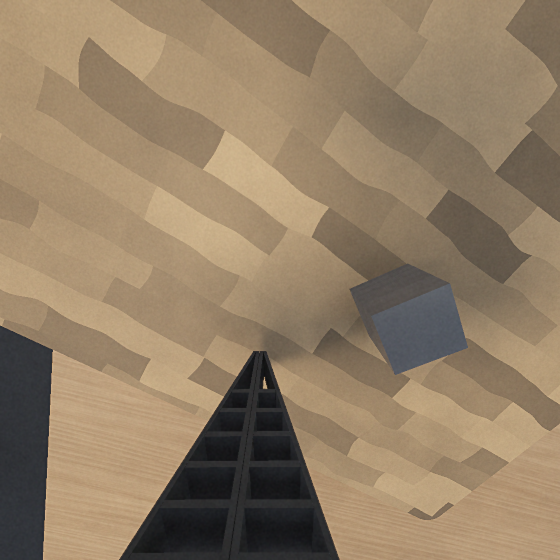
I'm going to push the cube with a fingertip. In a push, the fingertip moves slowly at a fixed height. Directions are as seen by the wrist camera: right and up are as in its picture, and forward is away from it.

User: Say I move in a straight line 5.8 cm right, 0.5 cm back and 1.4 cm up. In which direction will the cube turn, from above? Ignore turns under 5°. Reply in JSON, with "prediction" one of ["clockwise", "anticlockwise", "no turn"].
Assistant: {"prediction": "anticlockwise"}

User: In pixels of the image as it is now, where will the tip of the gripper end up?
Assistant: [387, 335]

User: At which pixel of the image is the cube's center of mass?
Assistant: [401, 315]
